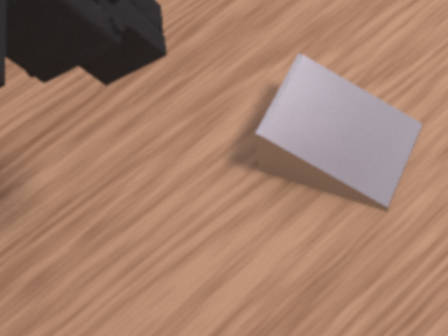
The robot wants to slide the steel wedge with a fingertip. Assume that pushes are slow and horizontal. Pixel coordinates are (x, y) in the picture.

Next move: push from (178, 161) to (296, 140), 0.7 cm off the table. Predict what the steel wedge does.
It slides, and turns counterclockwise by about 15° (seen from above).
